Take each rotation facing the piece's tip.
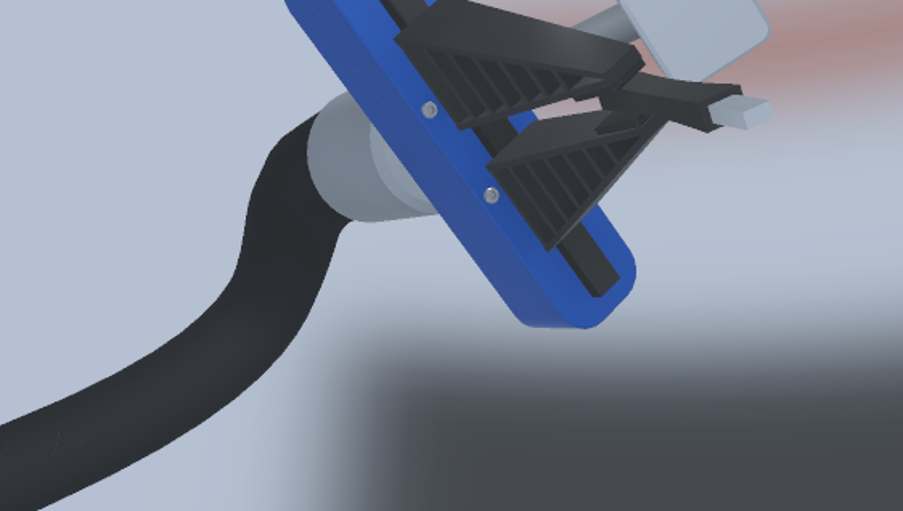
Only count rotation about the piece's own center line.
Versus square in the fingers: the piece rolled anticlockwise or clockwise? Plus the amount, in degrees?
15.2° clockwise
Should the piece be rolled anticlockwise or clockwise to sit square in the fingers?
Anticlockwise
